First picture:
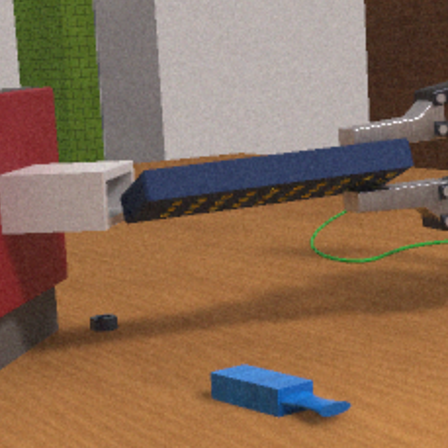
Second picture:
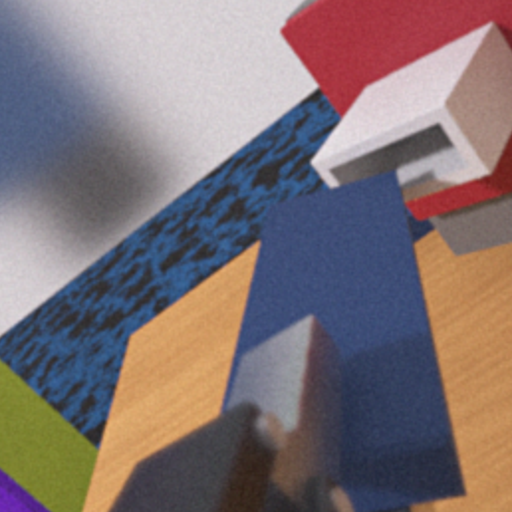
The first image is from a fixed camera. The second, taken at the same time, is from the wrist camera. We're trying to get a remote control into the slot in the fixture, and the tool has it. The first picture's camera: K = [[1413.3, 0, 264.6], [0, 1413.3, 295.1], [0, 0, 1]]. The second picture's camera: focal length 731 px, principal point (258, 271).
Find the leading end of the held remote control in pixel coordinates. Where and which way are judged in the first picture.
(132, 198)
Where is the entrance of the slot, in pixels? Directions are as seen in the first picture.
(120, 194)
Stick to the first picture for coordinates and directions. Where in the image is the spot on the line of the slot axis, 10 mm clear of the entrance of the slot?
(141, 193)
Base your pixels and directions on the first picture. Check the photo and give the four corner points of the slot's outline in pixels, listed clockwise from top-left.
(105, 181), (131, 170), (133, 206), (108, 218)
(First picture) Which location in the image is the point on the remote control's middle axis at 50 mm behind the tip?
(234, 184)
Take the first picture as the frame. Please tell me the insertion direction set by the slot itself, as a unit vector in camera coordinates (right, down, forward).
[-0.99, 0.03, 0.16]
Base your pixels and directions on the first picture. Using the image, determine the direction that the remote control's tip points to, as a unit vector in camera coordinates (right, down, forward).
[-0.92, 0.15, -0.35]
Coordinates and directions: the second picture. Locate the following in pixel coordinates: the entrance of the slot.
(394, 168)
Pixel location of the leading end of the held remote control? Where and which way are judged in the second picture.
(337, 205)
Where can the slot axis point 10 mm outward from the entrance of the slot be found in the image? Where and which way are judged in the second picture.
(382, 187)
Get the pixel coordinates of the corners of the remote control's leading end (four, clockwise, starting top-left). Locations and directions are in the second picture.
(274, 206), (392, 173), (401, 204), (284, 235)
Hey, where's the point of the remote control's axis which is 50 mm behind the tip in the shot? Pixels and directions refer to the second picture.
(336, 273)
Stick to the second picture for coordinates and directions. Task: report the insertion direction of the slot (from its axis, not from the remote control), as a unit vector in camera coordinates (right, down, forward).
[0.47, -0.67, 0.57]
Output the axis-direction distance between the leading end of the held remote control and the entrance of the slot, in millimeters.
10.9 mm
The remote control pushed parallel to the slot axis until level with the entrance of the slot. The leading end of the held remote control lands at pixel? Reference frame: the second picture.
(350, 185)
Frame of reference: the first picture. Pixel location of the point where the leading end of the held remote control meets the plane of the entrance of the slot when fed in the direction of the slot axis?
(109, 199)
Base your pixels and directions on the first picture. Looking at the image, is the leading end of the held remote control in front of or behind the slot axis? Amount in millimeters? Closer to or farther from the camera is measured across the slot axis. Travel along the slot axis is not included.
in front, 19.5 mm
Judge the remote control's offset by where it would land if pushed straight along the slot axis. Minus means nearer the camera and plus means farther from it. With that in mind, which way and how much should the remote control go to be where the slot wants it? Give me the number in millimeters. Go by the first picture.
+19.5 mm
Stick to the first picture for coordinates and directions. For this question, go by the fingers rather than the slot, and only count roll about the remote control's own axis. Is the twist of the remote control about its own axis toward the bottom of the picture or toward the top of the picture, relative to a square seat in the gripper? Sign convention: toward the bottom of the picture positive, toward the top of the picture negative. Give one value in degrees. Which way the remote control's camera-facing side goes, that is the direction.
-18.9
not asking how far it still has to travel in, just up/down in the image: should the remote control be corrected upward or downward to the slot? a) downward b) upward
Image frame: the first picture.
b
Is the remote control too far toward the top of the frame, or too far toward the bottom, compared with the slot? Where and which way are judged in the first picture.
Too far toward the bottom
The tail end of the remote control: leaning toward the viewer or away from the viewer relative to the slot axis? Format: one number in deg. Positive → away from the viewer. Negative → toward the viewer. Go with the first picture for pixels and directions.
30.6
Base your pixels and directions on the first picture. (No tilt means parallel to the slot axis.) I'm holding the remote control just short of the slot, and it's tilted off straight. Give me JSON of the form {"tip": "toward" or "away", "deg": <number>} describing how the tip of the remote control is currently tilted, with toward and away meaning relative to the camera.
{"tip": "toward", "deg": 30.6}
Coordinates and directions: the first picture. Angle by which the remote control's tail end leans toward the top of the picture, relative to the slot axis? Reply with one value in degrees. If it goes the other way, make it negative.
5.0
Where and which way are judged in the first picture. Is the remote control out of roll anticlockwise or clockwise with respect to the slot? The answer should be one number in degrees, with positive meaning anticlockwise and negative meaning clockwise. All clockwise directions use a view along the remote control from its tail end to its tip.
-18.9
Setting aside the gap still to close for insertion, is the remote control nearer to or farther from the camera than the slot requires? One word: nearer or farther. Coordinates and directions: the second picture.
farther
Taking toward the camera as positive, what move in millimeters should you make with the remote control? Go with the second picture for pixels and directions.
17.3 mm
